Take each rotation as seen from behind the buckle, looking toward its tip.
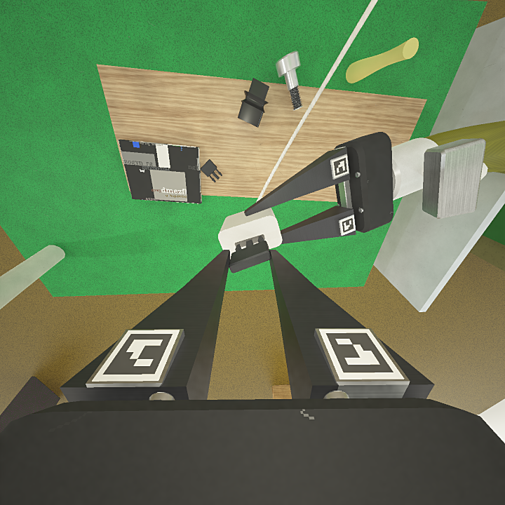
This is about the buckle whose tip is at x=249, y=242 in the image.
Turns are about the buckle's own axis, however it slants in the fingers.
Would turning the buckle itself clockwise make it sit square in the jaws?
yes
